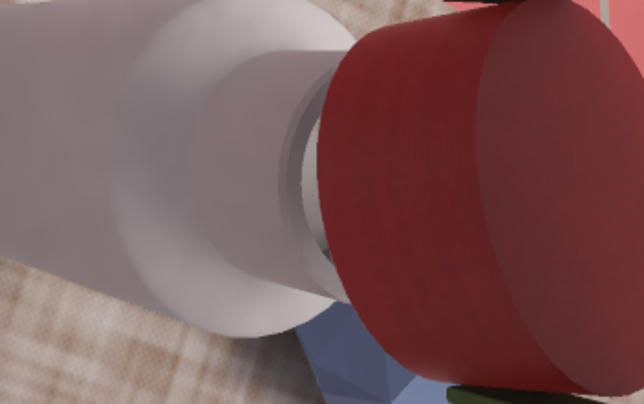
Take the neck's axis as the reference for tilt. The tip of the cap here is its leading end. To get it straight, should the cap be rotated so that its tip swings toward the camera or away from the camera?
Away from the camera
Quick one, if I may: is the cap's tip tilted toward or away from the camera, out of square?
Toward
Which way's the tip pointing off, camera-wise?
Toward the camera.
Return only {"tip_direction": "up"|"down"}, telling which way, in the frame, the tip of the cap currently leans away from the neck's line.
{"tip_direction": "down"}
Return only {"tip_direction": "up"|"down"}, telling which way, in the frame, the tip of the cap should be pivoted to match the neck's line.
{"tip_direction": "up"}
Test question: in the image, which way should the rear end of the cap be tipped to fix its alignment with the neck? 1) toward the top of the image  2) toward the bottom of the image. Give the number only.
2
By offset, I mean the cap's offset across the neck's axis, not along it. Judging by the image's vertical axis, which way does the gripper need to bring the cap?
Up
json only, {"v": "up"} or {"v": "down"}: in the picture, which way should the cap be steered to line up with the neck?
{"v": "up"}
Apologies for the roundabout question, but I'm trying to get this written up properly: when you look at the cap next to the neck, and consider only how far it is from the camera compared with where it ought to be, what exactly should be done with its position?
Move it farther from the camera
